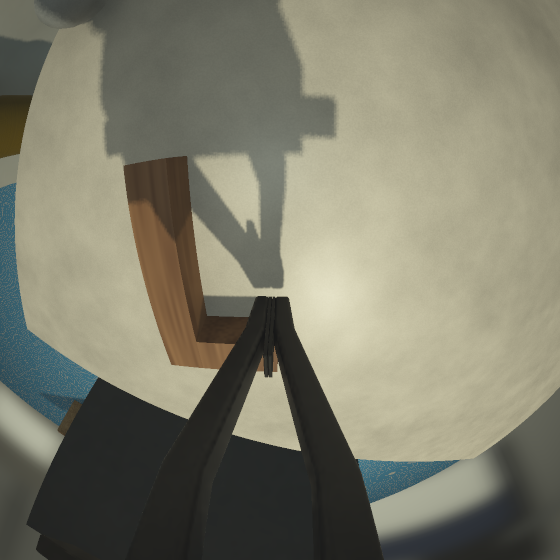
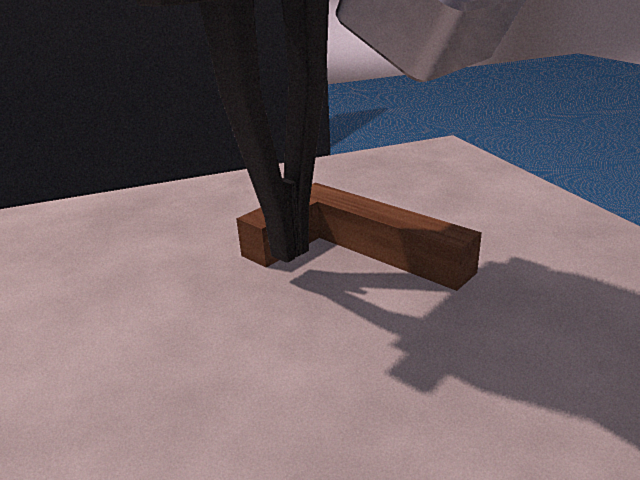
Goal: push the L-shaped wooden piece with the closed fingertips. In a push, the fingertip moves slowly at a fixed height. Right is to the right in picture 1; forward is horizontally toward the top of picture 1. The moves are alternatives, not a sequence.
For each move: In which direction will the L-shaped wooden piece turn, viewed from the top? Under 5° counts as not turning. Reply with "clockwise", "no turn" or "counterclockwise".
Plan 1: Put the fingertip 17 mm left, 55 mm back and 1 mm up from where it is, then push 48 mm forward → counterclockwise
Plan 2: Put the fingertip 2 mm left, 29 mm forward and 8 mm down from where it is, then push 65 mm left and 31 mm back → counterclockwise
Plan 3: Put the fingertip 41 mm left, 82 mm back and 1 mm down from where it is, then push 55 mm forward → no turn
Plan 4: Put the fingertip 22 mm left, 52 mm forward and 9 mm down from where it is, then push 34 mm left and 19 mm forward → counterclockwise
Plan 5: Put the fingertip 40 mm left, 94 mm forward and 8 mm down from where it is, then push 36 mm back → no turn
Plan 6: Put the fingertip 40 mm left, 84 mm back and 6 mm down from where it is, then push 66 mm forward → no turn
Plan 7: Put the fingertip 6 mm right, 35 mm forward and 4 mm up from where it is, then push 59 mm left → counterclockwise
